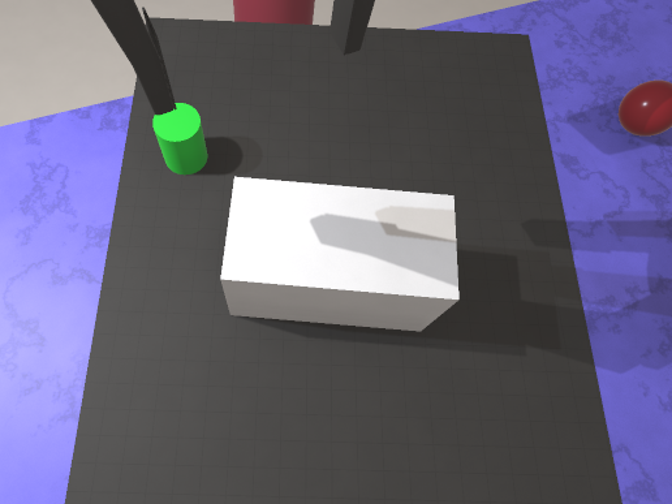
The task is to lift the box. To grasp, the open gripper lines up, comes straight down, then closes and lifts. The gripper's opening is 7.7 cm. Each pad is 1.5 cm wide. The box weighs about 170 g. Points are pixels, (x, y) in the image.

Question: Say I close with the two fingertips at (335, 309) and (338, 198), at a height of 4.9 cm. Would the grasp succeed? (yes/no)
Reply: yes
